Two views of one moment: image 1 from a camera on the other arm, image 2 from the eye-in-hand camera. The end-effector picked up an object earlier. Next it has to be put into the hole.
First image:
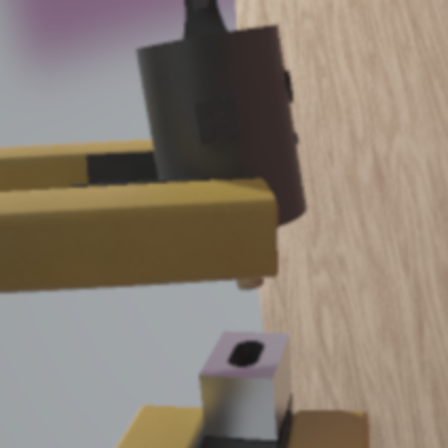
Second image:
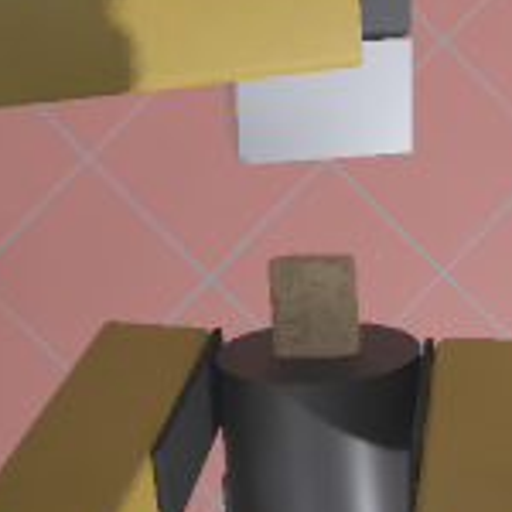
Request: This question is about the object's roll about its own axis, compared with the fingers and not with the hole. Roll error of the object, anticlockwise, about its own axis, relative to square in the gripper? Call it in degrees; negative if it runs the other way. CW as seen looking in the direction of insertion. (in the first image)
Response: -5
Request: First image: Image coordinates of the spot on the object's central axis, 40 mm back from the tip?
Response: (201,4)
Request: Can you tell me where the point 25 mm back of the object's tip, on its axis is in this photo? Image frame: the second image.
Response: (329,492)
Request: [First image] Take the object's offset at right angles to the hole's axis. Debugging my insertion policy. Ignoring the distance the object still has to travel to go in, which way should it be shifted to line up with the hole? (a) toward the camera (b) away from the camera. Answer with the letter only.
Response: b
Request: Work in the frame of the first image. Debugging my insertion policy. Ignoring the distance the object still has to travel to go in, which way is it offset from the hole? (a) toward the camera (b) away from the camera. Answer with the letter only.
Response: a
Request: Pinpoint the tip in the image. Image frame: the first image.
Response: (250,280)
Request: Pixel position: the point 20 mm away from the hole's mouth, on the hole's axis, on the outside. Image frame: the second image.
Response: (323,337)
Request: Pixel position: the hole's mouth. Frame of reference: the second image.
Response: (316,142)
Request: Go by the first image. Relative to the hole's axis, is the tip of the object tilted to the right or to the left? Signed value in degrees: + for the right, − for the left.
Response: 8
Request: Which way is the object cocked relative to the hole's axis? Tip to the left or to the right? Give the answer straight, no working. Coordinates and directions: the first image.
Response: right
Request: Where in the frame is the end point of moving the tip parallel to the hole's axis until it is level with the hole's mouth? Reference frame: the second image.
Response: (306,138)
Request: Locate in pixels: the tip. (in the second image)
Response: (311,258)
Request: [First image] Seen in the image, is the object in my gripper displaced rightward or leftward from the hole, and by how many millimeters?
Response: Rightward, 1 mm
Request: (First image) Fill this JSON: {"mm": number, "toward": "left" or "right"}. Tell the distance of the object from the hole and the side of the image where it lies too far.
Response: {"mm": 1, "toward": "right"}
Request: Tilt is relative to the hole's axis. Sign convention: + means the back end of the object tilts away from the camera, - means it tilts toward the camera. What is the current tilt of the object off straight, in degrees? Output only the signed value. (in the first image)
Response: +2
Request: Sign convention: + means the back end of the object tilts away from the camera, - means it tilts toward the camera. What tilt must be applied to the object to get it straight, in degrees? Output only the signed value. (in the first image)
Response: -2
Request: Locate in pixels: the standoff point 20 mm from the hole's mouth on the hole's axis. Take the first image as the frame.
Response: (238,228)
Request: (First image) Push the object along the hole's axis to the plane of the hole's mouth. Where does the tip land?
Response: (254,355)
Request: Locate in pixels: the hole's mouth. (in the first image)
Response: (246,353)
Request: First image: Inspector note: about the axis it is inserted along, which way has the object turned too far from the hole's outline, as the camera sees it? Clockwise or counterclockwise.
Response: counterclockwise
